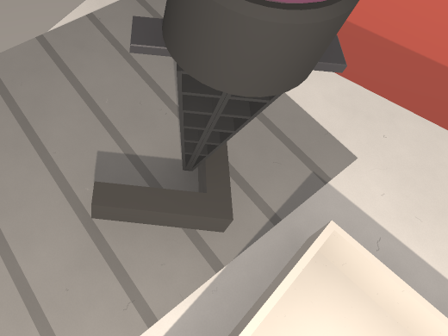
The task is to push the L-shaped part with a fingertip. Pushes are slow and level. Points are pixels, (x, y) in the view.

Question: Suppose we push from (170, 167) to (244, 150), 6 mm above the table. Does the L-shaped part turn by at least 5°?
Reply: Yes.
